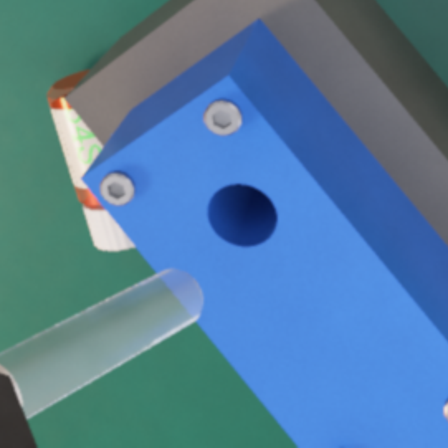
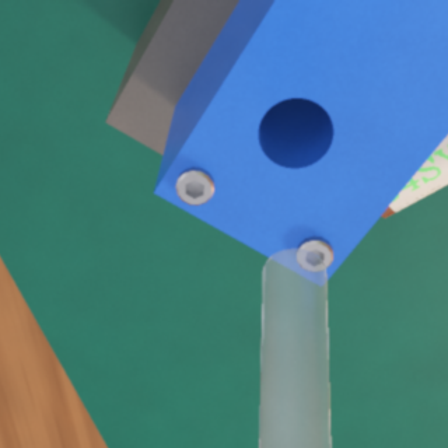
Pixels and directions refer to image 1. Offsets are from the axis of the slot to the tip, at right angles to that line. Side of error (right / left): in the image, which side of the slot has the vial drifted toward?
Left
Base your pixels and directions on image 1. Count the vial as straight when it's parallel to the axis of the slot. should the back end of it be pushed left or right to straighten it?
right
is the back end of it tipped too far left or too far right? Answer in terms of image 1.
left
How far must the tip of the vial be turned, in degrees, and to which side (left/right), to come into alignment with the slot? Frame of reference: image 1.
22 degrees, left
